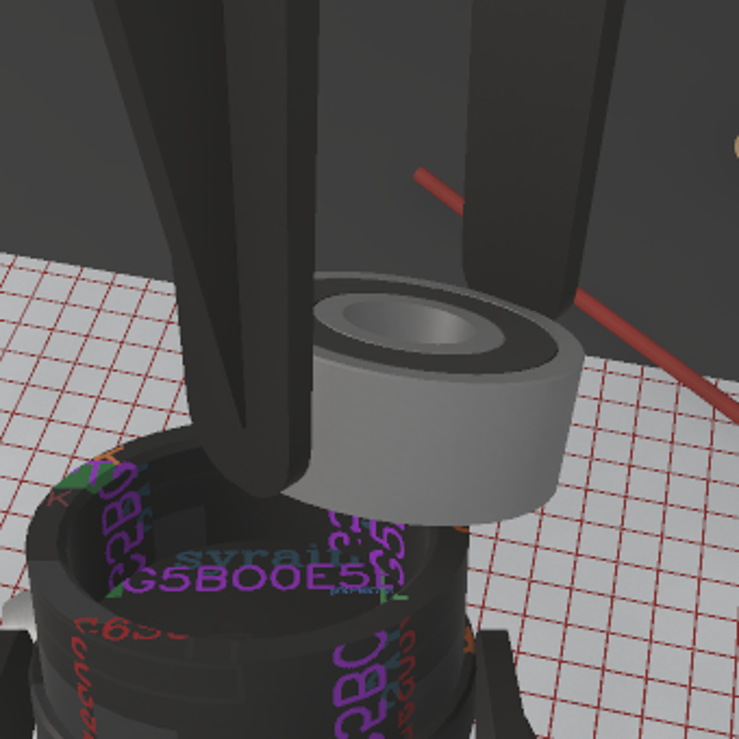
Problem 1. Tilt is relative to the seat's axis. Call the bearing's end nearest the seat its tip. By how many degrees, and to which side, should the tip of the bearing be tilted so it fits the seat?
8° to the right
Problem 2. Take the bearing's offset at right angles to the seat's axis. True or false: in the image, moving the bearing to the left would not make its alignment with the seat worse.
True
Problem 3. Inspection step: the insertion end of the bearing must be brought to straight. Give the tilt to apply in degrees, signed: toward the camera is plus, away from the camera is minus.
-8°
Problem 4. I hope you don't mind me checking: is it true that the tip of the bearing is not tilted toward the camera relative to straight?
No
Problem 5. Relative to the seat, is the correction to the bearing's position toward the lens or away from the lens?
Toward the lens
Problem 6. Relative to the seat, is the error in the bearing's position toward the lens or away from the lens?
Away from the lens
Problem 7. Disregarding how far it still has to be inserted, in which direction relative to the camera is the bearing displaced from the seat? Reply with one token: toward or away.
away
